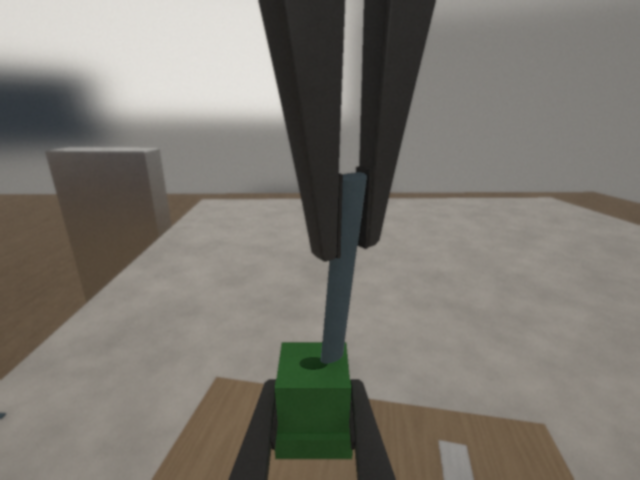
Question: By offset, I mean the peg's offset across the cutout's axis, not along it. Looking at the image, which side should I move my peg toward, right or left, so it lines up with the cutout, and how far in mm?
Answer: Left, 5.2 mm

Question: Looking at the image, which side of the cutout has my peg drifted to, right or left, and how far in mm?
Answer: Right, 5.2 mm

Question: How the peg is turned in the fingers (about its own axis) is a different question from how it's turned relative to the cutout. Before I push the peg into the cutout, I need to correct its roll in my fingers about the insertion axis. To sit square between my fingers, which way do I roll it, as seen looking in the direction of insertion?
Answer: Counterclockwise

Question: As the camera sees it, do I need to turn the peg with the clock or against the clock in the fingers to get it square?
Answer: against

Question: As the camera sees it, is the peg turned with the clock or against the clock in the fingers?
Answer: with

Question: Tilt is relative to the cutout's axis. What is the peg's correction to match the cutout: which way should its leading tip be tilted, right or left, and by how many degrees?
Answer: Right, 3 degrees

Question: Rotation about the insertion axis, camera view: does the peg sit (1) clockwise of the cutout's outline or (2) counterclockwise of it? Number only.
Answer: 2

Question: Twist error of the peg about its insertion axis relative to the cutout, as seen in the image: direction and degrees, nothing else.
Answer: counterclockwise 31°

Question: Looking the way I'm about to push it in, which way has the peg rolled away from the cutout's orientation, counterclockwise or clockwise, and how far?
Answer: Counterclockwise, 31°.

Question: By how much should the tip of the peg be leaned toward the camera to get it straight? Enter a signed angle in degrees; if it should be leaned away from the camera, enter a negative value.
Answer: 2°

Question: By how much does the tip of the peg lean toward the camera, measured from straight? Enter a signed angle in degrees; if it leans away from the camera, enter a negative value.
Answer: -2°
